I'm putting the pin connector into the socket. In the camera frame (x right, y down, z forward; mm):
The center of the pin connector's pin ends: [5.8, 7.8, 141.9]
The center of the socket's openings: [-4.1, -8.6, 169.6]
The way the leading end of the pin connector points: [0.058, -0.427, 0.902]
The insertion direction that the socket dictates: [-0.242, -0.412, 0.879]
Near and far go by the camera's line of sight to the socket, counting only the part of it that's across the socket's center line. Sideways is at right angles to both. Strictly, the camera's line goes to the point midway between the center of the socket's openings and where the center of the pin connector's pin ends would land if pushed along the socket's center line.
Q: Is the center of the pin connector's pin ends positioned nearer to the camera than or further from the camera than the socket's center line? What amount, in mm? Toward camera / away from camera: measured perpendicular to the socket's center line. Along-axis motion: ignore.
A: further, 4 mm
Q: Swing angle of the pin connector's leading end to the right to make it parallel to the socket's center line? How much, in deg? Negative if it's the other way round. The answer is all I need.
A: -15.3
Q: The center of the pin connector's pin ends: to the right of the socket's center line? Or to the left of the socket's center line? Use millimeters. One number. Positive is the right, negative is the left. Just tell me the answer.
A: 0
